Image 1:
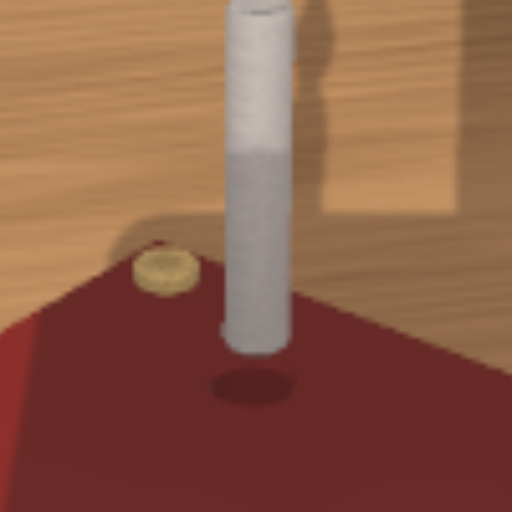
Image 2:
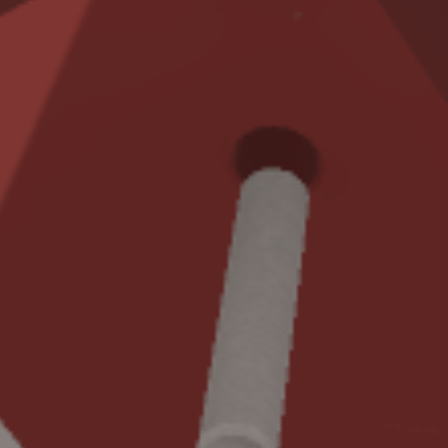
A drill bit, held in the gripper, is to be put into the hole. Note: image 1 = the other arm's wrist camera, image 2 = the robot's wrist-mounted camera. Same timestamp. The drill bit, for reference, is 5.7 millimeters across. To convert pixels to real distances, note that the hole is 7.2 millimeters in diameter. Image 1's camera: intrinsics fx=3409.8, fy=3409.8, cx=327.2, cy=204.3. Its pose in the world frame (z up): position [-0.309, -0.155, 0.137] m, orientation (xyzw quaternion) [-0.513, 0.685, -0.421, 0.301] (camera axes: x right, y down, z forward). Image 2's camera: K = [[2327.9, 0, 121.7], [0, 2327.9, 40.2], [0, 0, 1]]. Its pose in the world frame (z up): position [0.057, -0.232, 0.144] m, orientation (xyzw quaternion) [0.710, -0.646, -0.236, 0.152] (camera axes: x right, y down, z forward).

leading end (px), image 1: [256, 343]
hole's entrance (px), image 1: [252, 382]
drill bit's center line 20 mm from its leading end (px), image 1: [258, 142]
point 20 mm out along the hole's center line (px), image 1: [255, 184]
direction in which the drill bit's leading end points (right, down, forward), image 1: [-0.02, 0.89, 0.46]
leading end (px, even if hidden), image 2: [275, 193]
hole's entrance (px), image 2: [275, 165]
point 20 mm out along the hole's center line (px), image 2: [254, 310]
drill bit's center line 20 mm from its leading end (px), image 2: [253, 343]
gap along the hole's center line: 4.0 mm
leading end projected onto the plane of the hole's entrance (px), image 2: [278, 165]
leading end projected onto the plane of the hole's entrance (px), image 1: [255, 382]

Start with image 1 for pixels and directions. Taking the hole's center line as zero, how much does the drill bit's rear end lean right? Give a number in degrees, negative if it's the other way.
0
